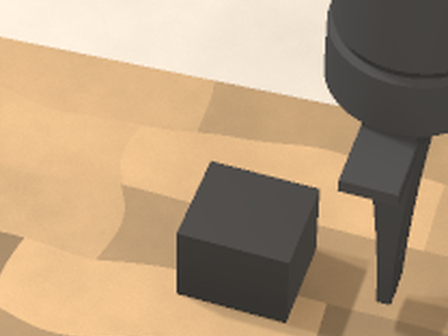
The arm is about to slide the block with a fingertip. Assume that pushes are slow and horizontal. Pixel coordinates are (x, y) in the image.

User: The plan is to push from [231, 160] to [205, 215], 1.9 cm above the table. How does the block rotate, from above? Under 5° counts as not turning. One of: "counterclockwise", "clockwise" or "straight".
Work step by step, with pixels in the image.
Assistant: In the image, it goes mostly down.
The center of mass is at [248, 241].
The push's line passes left of the center of mass.
Pushing down, left of the center of mass, turns it counterclockwise.
Answer: counterclockwise
